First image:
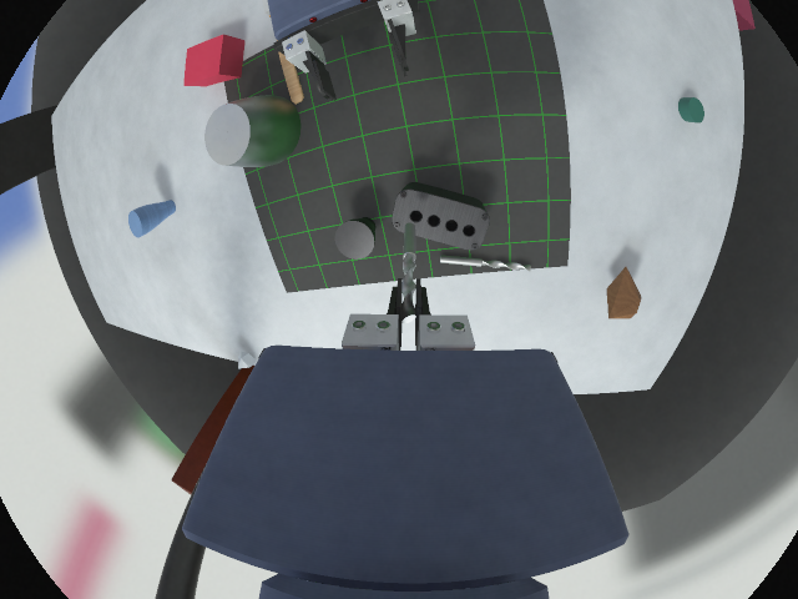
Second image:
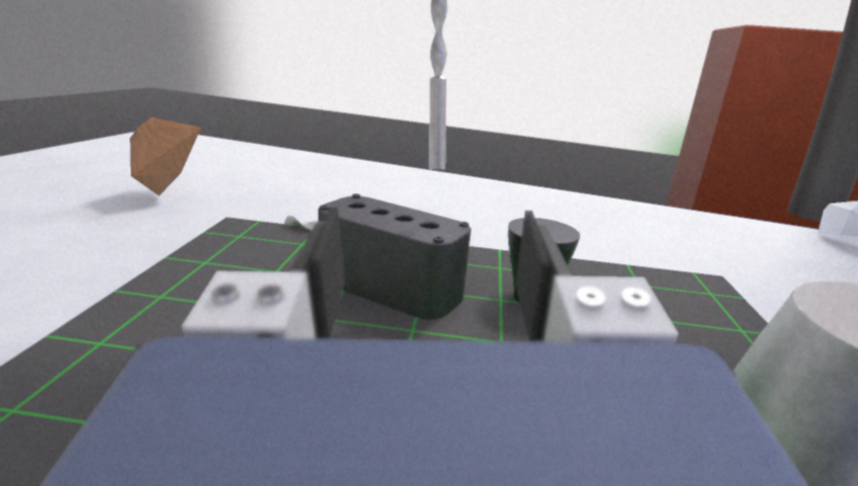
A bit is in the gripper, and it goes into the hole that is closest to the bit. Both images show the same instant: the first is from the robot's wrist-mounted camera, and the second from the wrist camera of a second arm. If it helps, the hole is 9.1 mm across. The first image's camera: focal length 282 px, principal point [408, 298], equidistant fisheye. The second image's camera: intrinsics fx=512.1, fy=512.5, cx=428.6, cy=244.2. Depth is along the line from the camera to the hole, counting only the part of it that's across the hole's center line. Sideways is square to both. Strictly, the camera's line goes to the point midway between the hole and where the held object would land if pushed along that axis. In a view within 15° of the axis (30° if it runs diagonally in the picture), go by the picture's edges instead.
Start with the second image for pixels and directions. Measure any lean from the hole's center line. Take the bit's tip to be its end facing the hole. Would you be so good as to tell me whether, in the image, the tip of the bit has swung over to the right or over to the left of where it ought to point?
It has swung 4.2° over to the right.
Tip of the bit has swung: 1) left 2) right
2
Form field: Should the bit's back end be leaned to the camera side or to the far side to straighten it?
The back end should be leaned 10.0° to the camera side.
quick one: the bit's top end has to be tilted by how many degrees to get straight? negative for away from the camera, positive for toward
+10.0°
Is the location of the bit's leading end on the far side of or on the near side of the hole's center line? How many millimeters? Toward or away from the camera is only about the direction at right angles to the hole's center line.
0 mm
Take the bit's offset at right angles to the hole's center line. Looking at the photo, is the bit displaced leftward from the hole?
No
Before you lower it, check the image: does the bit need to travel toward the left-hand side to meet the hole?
Yes
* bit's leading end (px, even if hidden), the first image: [410, 227]
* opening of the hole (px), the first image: [416, 216]
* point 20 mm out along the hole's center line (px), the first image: [413, 223]
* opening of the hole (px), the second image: [429, 225]
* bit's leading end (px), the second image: [437, 170]
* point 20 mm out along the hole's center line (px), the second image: [432, 184]
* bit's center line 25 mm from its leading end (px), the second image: [437, 113]
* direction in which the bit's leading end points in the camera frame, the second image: [-0.01, 0.98, 0.21]
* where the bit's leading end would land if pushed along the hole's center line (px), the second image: [432, 225]
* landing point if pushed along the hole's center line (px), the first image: [414, 216]
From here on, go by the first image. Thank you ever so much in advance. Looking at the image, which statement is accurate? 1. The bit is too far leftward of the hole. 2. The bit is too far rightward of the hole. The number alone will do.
1
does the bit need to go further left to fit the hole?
no
